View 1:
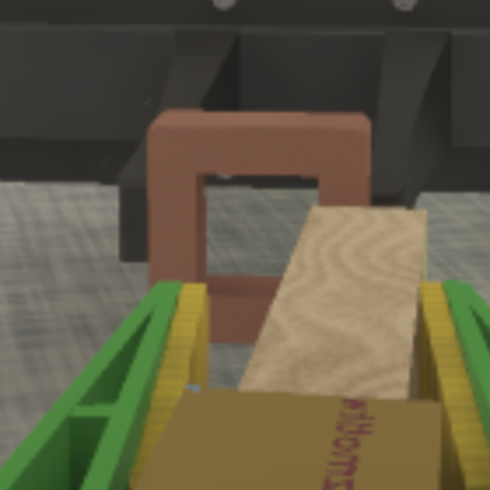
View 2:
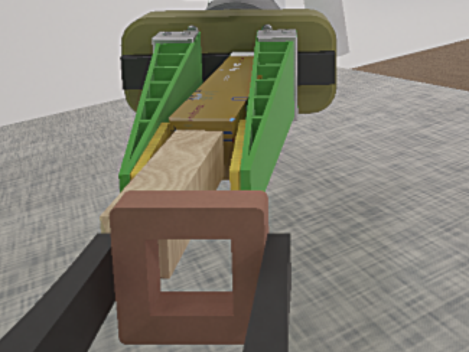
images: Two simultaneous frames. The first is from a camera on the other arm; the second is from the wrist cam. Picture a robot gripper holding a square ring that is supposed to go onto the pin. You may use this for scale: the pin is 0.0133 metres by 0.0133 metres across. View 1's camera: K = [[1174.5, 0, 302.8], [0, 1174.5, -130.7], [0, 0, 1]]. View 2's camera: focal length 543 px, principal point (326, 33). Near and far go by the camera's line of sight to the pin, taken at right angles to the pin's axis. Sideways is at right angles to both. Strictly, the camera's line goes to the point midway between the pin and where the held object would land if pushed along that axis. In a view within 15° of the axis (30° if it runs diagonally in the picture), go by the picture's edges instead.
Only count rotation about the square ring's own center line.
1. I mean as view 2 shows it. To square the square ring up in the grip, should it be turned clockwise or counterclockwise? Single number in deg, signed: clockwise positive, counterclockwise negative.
0
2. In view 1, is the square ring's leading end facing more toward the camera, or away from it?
toward
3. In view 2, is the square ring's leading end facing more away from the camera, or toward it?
away
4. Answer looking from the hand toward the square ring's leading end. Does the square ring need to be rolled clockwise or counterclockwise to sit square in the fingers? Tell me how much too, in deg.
0°
